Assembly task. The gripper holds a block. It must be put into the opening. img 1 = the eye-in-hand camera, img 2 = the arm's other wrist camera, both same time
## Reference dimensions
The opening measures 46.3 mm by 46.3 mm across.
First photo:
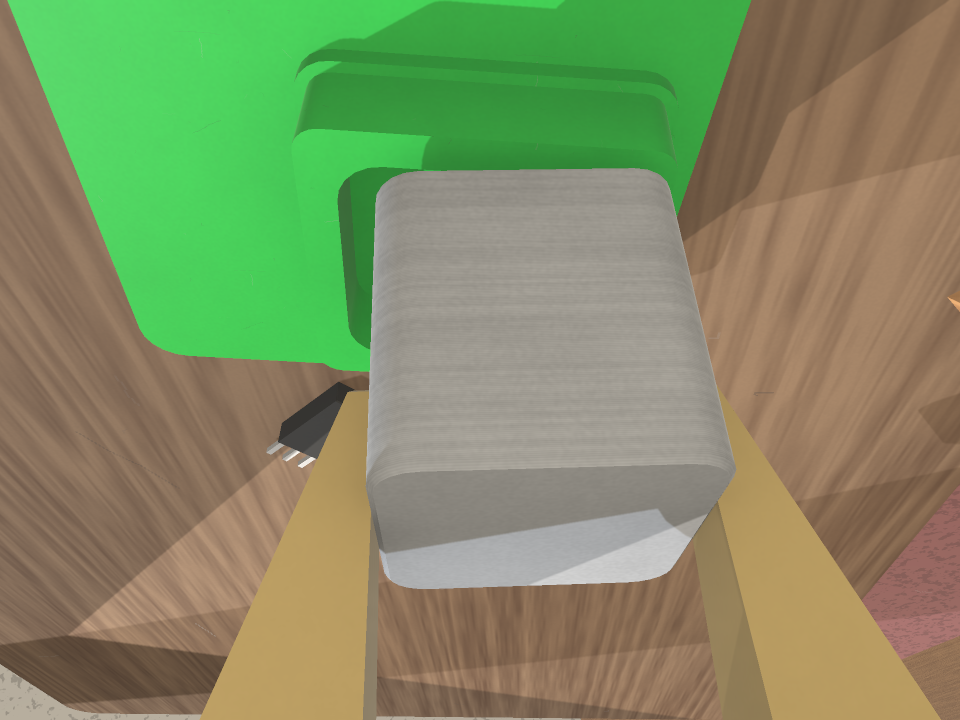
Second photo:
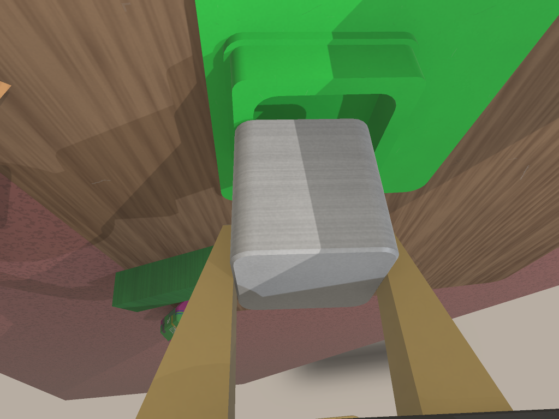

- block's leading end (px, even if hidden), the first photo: [516, 264]
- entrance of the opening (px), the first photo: [475, 277]
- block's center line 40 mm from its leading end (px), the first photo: [536, 484]
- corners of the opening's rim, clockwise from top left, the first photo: [334, 163], [634, 183], [583, 364], [350, 351]
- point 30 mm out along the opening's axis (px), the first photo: [471, 419]
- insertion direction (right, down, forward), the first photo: [0.02, -0.79, 0.62]
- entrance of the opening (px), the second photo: [317, 143]
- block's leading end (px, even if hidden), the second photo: [298, 163]
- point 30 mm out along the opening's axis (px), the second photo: [331, 217]
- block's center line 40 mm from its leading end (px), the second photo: [307, 262]
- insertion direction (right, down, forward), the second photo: [-0.10, -0.88, 0.47]
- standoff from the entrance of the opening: 3 mm
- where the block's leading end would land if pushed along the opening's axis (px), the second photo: [297, 156]
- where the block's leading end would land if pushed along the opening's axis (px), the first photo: [516, 251]
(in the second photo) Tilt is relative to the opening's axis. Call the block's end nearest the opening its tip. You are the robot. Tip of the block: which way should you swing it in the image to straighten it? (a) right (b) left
b
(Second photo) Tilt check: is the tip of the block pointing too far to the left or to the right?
right
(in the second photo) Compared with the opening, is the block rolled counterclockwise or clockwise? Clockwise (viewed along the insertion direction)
counterclockwise
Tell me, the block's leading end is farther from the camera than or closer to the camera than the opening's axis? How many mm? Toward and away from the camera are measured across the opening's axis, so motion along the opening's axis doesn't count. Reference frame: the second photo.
farther, 5 mm
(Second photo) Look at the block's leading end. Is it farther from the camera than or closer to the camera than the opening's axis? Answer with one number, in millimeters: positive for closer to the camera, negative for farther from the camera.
-5
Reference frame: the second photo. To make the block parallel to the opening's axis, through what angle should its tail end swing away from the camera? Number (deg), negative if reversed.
6
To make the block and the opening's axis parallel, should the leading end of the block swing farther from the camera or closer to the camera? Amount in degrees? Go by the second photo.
closer, 6°
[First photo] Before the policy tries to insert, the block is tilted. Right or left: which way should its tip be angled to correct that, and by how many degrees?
Right, 3 degrees
